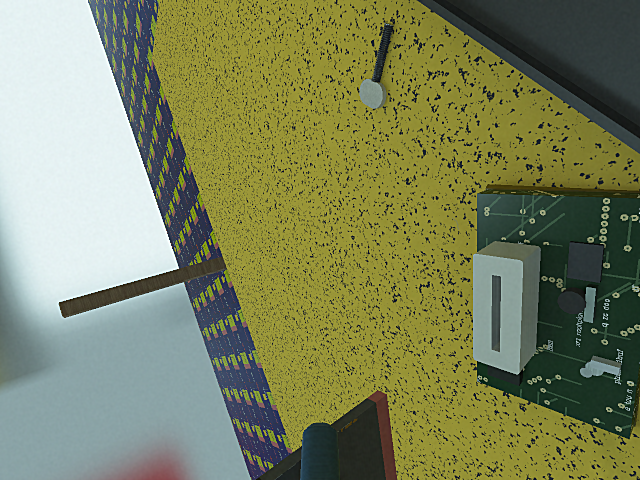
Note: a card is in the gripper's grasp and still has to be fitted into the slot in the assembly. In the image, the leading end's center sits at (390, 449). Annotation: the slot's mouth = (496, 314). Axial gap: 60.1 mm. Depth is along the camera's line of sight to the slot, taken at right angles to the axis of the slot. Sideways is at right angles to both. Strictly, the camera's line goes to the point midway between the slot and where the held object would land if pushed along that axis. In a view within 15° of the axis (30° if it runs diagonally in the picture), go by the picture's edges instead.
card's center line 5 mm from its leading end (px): (372, 465)
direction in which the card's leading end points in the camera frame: [0.75, -0.25, 0.62]
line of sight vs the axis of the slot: 34 degrees
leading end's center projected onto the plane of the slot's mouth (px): (515, 319)

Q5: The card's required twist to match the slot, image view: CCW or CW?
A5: CW

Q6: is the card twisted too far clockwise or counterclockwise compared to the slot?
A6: counterclockwise

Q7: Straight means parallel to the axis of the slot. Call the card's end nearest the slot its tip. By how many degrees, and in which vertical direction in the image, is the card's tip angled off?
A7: 3° down

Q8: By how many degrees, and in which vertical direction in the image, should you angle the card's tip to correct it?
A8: 3° up

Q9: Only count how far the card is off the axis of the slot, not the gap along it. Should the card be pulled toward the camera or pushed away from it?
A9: pushed

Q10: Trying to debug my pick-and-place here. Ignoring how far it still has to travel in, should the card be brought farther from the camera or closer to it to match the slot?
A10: Farther
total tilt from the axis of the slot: 3 degrees
